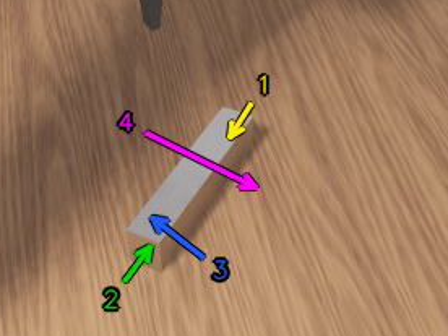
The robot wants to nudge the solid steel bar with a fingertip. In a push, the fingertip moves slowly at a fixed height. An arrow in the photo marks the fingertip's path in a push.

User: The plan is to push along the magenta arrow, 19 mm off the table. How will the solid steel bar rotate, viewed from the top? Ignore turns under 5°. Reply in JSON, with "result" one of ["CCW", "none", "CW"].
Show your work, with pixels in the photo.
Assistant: The push goes from (146, 133) to (254, 186).
In the photo, it goes mostly right.
The center of mass is at (194, 185). Projected to the push's height, it's at (193, 179).
The push's line passes above the center of mass.
Pushing right, above the center of mass, turns it clockwise.
Answer: {"result": "CW"}
